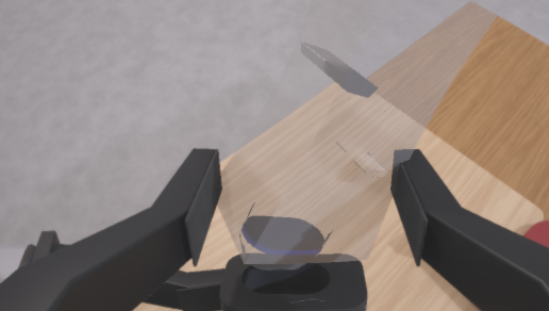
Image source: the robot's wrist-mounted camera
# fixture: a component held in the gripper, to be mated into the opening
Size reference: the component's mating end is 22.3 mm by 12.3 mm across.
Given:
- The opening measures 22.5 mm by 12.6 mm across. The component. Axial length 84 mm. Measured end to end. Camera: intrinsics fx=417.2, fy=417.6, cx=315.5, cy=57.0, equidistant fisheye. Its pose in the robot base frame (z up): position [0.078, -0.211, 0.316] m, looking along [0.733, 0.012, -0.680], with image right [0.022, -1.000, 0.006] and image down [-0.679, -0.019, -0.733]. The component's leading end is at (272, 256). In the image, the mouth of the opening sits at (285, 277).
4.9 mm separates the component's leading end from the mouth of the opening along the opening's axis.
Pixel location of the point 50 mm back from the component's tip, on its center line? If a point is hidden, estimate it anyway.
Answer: (363, 84)
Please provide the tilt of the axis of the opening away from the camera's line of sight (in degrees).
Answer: 47°
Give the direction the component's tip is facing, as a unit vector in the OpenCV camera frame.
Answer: [-0.42, 0.89, 0.17]
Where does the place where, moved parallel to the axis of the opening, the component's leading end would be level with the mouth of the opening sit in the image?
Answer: (273, 270)
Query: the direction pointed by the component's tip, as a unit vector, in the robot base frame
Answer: [-0.49, 0.40, -0.77]
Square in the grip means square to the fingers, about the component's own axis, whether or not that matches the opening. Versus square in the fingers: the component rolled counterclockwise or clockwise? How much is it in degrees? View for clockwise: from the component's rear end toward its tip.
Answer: Counterclockwise, 29°
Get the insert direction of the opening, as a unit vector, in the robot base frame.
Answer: [-0.51, -0.01, -0.86]
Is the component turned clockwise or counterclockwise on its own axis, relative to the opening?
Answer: Counterclockwise
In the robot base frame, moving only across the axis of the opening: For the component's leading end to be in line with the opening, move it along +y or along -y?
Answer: -y
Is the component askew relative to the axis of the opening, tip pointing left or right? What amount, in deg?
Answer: Left, 24°
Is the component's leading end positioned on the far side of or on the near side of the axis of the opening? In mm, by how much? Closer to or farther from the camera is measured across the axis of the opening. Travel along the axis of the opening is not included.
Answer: Far side, 2.7 mm
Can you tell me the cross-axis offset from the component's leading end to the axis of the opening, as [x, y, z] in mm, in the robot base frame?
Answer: [-2.0, -3.3, 1.2]
